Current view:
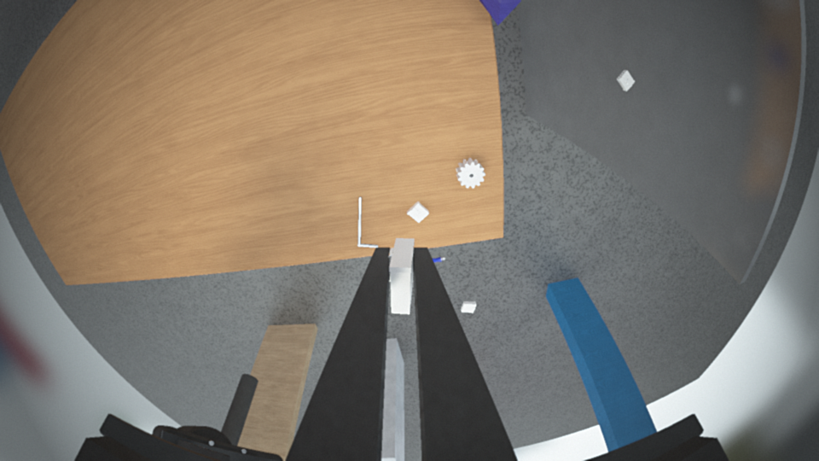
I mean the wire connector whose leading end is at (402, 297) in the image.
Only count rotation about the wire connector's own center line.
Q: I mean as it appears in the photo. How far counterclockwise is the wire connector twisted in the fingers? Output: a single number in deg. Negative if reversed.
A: -5.1

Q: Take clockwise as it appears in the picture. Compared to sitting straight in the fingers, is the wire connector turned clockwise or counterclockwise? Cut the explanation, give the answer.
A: clockwise
